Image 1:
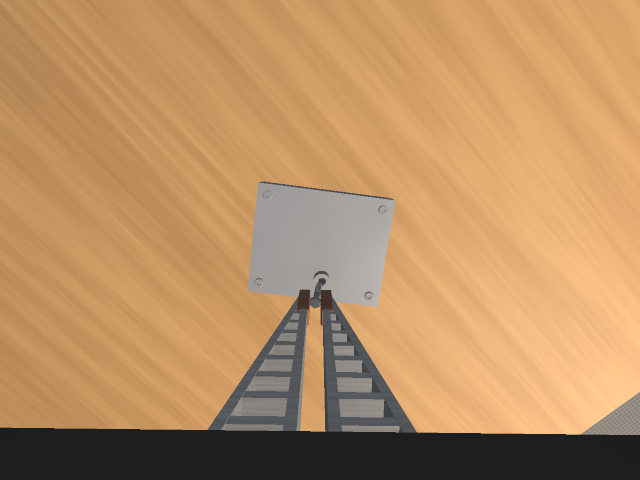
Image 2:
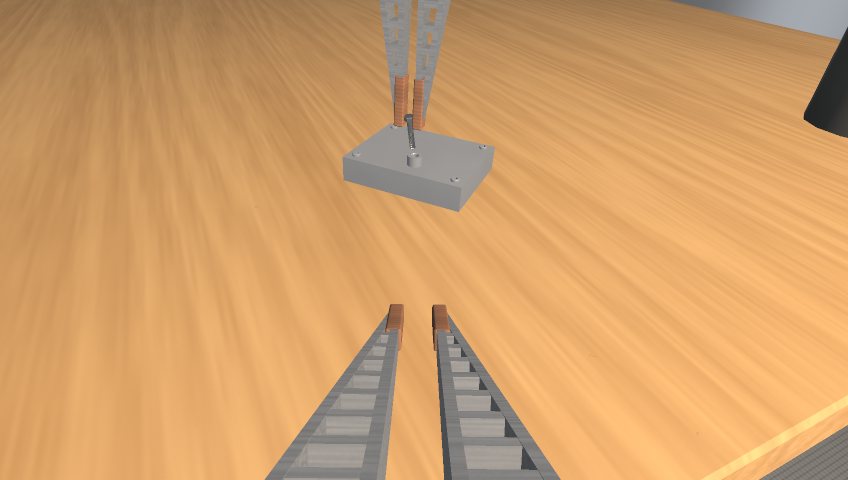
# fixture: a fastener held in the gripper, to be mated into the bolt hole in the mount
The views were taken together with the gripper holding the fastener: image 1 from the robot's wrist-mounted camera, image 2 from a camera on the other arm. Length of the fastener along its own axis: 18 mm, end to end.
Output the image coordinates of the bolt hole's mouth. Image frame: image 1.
(321, 281)
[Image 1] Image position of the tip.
(319, 284)
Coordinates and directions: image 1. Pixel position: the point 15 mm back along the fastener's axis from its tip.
(315, 299)
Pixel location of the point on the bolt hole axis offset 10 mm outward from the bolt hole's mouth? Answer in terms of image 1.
(321, 287)
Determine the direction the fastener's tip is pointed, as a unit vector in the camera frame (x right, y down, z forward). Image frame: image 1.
[0.10, -0.35, 0.93]
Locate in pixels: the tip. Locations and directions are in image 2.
(412, 147)
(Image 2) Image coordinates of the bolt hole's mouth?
(414, 154)
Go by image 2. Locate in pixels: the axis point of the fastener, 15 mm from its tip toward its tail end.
(409, 122)
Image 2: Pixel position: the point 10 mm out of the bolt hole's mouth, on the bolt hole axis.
(415, 137)
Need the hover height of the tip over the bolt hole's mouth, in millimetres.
4.0 mm
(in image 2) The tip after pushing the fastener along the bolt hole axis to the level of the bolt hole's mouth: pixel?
(412, 154)
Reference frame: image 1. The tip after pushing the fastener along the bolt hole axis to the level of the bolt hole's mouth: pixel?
(319, 282)
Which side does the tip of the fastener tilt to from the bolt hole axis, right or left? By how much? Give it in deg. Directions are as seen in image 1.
right, 6°
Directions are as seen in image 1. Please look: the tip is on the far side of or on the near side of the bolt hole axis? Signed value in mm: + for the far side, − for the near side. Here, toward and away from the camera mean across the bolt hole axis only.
+0.4
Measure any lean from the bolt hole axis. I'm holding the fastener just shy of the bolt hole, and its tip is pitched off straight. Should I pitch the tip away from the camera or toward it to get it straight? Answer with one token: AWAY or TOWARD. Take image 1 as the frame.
AWAY
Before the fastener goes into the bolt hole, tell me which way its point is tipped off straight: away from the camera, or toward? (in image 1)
Toward
